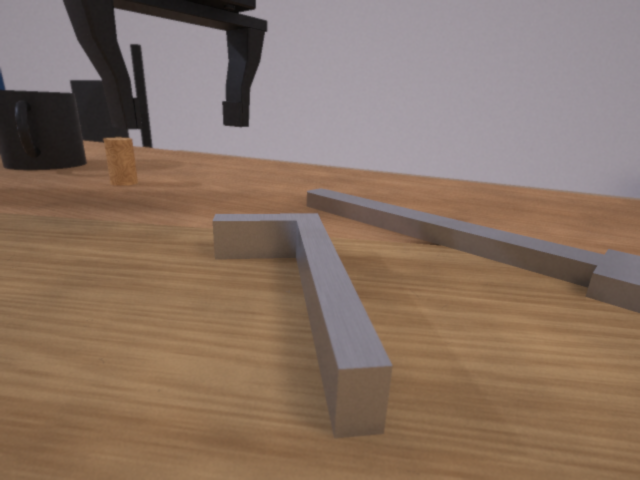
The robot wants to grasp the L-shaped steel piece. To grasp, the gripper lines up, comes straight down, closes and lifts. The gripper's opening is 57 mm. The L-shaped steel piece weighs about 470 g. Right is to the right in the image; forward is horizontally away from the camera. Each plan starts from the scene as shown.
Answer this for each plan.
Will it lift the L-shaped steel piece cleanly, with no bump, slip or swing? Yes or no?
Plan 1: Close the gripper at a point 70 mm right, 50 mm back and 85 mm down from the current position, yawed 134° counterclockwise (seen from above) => No
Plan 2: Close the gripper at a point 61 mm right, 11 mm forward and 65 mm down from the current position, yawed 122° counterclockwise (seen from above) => No
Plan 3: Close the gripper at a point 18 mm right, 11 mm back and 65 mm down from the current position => No
